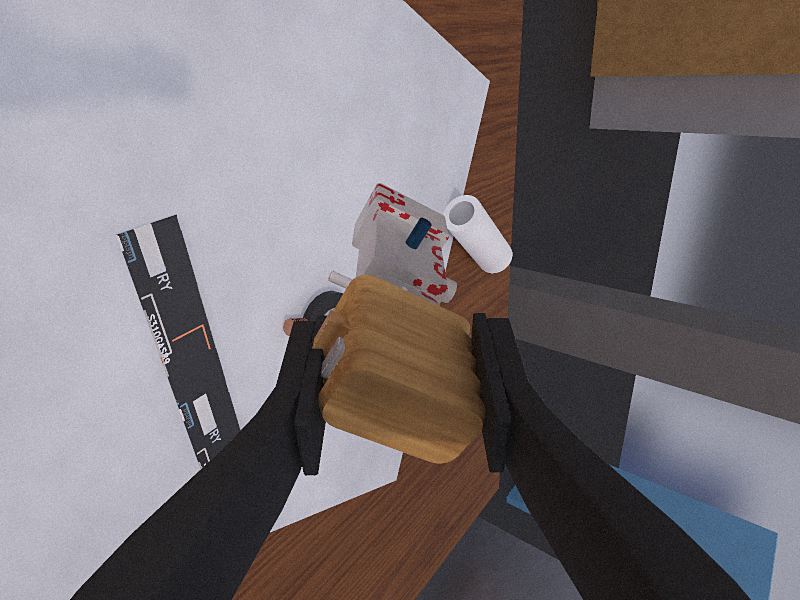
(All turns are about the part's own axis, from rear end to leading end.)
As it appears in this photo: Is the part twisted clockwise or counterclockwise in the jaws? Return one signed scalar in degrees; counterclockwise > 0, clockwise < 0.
-30
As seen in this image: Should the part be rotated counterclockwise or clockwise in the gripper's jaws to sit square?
Counterclockwise
